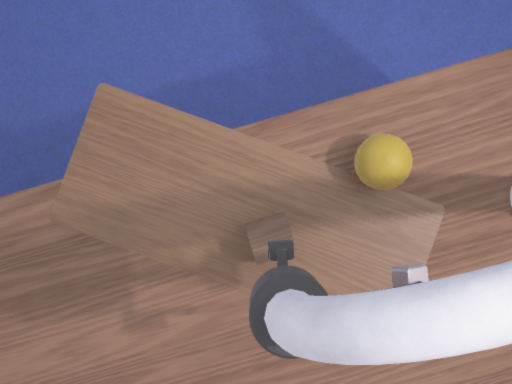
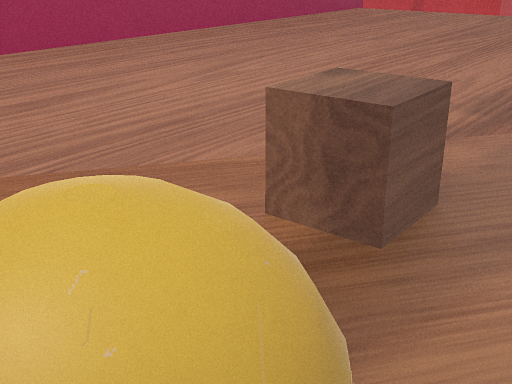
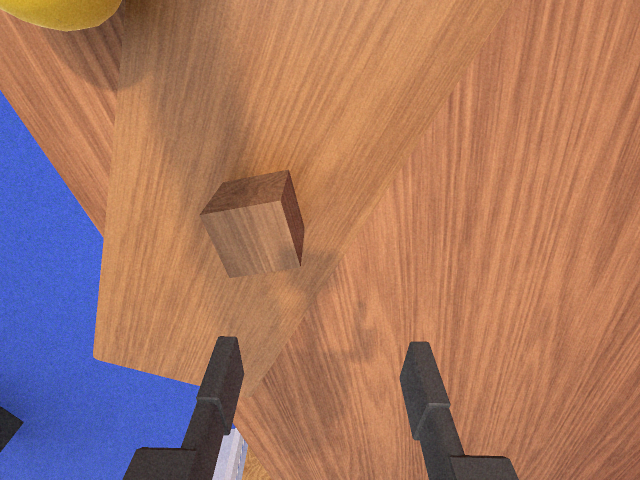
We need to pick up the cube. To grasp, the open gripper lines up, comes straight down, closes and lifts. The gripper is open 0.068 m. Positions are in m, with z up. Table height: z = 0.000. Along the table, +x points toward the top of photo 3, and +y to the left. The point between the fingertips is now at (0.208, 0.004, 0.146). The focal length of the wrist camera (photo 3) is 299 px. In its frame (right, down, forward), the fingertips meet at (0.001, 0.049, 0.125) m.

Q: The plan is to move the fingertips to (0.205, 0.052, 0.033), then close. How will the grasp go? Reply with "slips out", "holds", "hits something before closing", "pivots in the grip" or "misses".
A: holds
